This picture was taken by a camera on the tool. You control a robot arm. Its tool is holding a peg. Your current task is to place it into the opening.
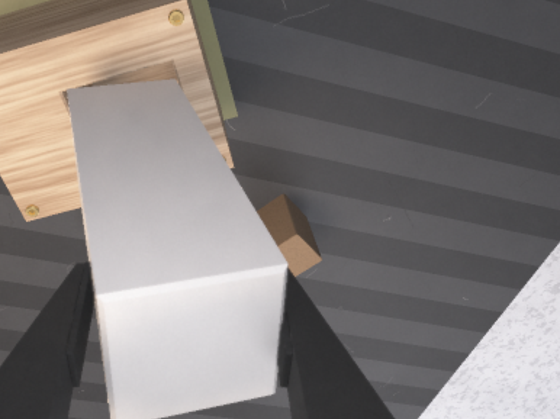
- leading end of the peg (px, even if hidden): (125, 131)
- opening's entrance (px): (134, 126)
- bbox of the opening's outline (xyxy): [61, 61, 201, 182]
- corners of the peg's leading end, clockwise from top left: (70, 90), (171, 80), (173, 168), (80, 179)
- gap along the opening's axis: 16.2 mm
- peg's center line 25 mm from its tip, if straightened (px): (122, 166)
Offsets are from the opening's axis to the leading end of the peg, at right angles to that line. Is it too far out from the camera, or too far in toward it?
Too far in toward the camera, 6.2 mm.
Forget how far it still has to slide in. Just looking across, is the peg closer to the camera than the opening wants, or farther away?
closer
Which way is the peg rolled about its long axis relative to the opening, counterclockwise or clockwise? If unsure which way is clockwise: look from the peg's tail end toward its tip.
clockwise
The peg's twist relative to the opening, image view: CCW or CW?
CW
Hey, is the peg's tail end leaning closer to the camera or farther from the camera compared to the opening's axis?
closer
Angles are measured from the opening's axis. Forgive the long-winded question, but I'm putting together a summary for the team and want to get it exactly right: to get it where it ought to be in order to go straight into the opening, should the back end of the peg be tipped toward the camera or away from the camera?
Away
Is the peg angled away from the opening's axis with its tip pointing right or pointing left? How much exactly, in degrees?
10° left
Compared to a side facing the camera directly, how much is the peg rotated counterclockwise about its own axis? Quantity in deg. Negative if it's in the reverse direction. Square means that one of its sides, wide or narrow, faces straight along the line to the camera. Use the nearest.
-12
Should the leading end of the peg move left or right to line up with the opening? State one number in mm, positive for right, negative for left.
+3.7
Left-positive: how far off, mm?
3.7 mm
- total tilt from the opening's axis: 11°
